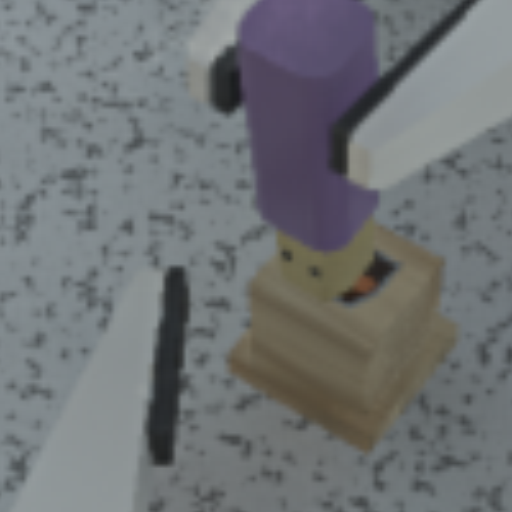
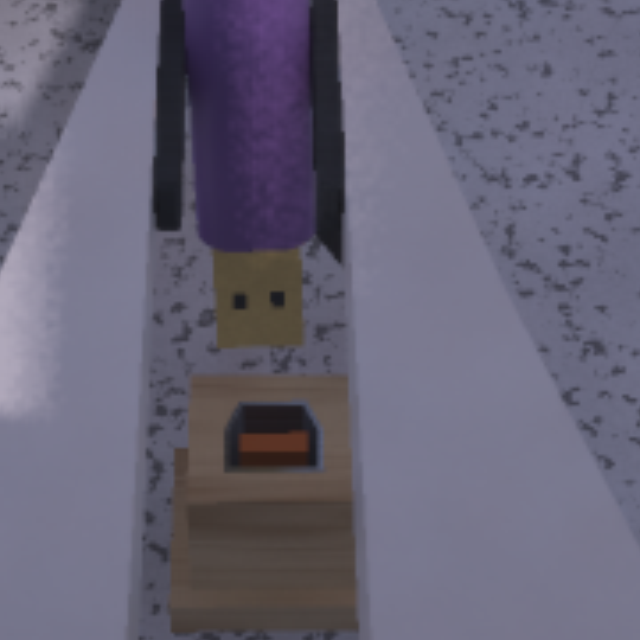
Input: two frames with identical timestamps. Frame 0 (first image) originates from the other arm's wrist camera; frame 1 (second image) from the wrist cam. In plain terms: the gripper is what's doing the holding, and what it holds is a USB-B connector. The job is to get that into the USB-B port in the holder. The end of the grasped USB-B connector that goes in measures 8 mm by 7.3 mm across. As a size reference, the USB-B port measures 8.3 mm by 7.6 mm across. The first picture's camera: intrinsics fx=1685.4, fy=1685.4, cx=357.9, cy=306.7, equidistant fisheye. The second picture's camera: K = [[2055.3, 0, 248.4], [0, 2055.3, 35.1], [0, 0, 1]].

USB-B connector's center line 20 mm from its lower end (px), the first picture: (315,158)
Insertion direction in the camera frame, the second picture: [0.01, 0.78, 0.62]
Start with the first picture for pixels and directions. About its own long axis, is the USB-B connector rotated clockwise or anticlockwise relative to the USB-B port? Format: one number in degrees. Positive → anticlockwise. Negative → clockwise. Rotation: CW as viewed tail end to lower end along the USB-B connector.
0
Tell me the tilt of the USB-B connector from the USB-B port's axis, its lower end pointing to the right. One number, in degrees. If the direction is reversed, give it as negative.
3
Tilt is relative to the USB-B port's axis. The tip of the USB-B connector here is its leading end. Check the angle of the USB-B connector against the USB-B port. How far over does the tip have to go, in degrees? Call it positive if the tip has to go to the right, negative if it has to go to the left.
-3°
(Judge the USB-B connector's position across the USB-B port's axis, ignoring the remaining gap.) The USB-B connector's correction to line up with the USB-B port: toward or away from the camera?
Away
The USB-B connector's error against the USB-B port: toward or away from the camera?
Toward
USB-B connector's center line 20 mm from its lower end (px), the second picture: (253,148)
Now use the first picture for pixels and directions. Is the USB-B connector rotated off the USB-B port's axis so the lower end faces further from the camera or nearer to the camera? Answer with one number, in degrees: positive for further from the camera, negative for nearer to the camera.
7
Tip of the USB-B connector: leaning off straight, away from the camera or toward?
Away
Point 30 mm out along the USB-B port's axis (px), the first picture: (356,80)
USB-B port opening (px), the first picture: (347,270)
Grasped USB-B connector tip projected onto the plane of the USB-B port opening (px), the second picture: (261,383)
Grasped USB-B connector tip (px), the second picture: (260,324)
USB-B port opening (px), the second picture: (273,436)
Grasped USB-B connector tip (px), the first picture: (323,266)
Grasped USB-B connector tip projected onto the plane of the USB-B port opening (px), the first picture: (321,313)
